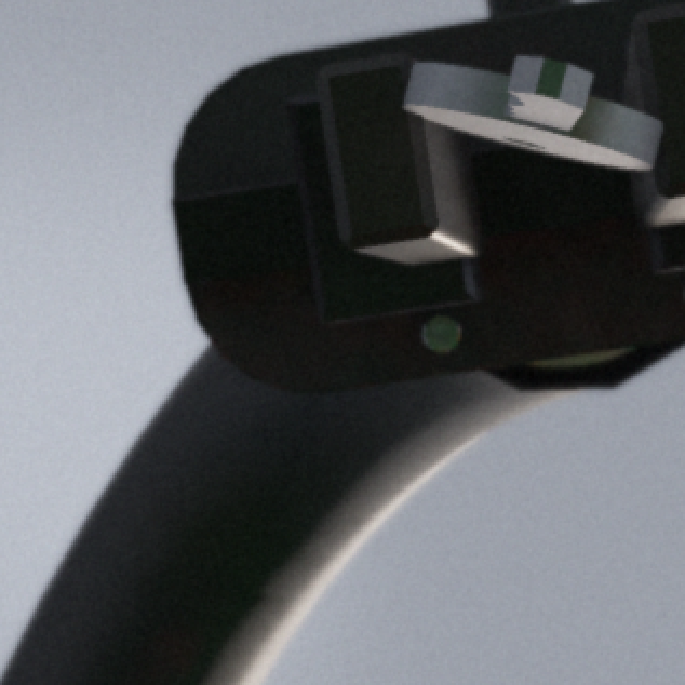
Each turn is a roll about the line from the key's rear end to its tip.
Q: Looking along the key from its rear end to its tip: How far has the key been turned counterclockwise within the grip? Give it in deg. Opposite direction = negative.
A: 23
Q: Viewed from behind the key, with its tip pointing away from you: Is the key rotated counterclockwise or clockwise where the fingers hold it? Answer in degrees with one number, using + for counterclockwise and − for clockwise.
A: 23
